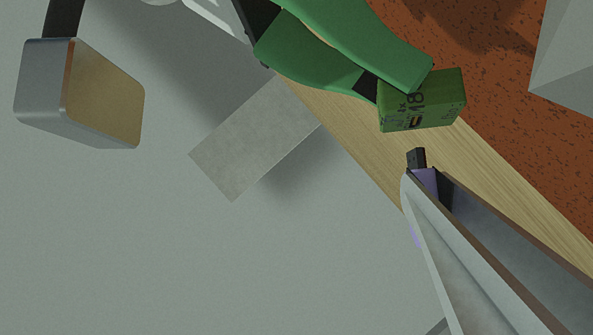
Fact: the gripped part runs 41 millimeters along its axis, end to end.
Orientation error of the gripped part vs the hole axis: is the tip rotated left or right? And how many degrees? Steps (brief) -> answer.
Tip at (415, 149)
10 mm back along its center line: (418, 172)
If it were straight, that would be at (418, 172)
The difference has a component of 0.4 px left
At about 2.47 px/mm, that's 0.4 / 2.47 = 0.2 mm
Its tail end leans asin(0.2 / 10) = 1° that way, so its tip points right
Answer: right, 1°

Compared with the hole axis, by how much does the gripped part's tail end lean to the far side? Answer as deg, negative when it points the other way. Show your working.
Tip at (415, 149)
10 mm back along its center line: (418, 172)
If it were straight, that would be at (418, 172)
The difference has a component of 0.6 px to the far side
At about 0.46 px/mm, that's 0.6 / 0.46 = 1.3 mm
Its tail end leans asin(1.3 / 10) = 7° that way, so its tip points to the near side
Answer: 7

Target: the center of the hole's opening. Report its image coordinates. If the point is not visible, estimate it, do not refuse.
(415, 122)

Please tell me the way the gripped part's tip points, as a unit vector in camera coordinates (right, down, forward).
[-0.09, -0.99, 0.11]

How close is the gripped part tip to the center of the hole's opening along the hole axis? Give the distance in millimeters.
12.4 mm

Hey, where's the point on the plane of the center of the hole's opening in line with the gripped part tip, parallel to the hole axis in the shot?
(411, 122)
